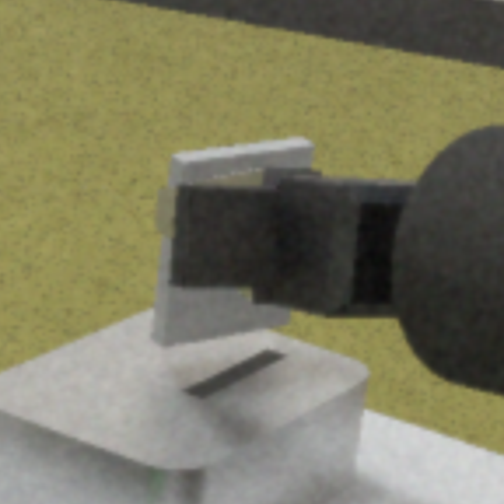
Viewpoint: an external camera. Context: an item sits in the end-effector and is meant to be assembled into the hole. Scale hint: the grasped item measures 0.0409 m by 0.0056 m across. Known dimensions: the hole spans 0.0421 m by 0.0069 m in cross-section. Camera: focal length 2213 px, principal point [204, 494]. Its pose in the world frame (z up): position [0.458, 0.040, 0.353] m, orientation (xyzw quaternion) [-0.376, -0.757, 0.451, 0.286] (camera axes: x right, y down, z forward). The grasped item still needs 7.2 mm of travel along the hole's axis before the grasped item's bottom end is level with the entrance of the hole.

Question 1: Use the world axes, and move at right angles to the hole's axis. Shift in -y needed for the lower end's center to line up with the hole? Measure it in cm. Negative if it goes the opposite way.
-0.92
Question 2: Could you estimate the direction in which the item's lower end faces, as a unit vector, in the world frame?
[-0.04, -0.05, -1.00]
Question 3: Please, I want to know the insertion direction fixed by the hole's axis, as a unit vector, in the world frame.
[0.00, 0.00, -1.00]
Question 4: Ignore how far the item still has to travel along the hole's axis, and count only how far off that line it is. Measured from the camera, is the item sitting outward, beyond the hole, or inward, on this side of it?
Outward
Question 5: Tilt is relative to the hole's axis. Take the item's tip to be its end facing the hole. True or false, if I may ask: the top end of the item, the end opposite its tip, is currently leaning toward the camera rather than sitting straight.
True
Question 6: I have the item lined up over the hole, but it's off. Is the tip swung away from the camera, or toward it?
Away from the camera.
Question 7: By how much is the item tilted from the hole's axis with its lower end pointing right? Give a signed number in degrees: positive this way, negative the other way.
-1
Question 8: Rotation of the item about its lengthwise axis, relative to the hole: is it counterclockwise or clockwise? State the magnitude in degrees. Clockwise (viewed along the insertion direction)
clockwise, 22°
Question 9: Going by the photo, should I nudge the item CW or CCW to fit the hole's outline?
Nudge it 22° CCW.
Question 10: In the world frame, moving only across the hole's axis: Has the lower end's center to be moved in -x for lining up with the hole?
no
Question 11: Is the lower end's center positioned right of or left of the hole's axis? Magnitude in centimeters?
left, 0.51 cm
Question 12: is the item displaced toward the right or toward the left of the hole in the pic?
toward the left
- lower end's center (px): [220, 332]
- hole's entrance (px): [235, 373]
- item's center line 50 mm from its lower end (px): [243, 154]
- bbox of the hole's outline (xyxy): [180, 348, 289, 399]
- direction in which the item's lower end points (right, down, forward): [-0.11, 0.87, 0.48]
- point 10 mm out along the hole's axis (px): [239, 337]
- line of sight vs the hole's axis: 68°
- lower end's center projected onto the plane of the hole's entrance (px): [218, 357]
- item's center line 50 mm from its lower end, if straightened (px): [239, 150]
